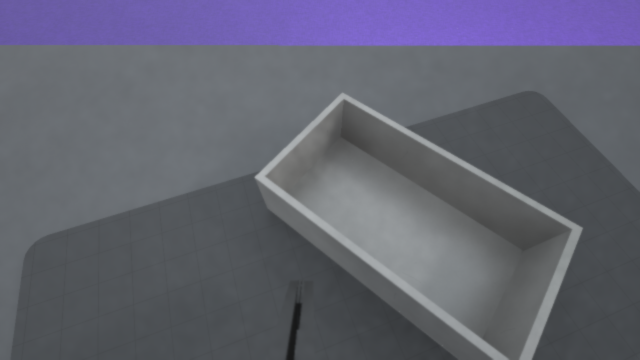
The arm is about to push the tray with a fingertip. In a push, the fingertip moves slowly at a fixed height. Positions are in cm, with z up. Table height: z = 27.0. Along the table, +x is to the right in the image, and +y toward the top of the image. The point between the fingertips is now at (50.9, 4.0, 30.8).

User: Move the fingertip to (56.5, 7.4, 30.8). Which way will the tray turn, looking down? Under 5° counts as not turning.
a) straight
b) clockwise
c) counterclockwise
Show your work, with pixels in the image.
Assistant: The push goes from (302, 292) to (408, 225).
In the image, it goes mostly right.
The center of mass is at (398, 220). Projected to the push's height, it's at (407, 205).
The push's line passes below the center of mass.
Pushing right, below the center of mass, turns it counterclockwise.
Answer: c

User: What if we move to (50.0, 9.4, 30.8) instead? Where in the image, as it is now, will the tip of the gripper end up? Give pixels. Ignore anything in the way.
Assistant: (289, 192)

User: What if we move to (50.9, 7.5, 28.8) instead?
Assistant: (306, 236)

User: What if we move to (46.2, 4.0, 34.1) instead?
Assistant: (173, 280)

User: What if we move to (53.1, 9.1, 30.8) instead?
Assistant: (343, 197)

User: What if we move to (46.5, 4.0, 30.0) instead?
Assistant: (215, 295)
